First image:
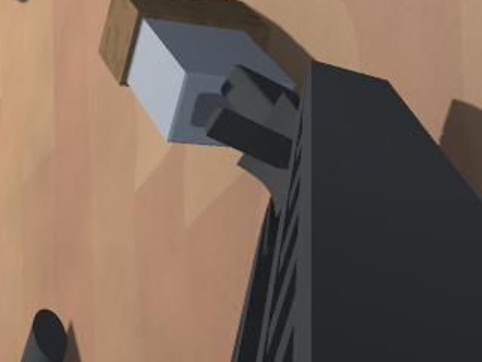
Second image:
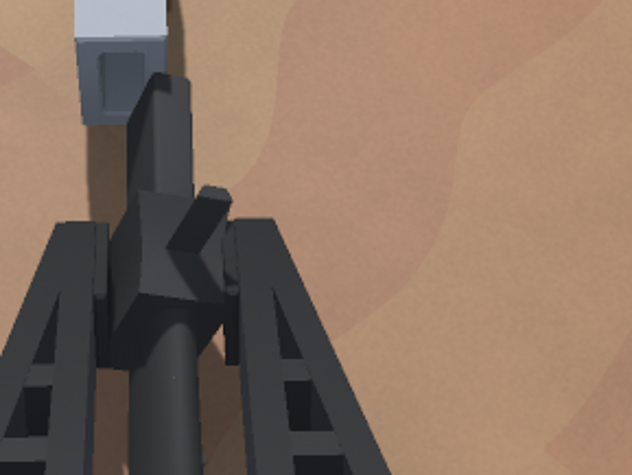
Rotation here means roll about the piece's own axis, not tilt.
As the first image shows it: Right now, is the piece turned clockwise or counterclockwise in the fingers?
clockwise

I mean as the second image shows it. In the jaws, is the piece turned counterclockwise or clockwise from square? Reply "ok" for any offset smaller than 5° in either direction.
clockwise

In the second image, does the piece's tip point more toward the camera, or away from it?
away

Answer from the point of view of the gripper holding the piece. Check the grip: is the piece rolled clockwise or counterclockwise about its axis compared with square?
clockwise
